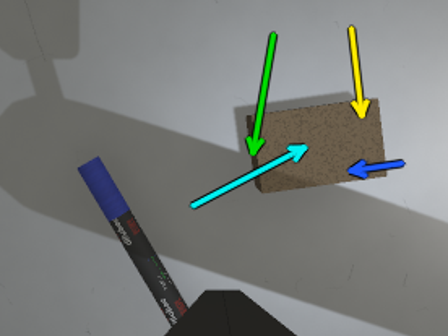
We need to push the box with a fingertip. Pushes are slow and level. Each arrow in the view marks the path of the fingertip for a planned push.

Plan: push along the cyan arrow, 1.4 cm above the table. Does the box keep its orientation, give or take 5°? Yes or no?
Yes

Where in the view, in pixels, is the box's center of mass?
[312, 144]

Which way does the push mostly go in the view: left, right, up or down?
right

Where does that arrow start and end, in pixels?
From [193, 205] to [304, 147]
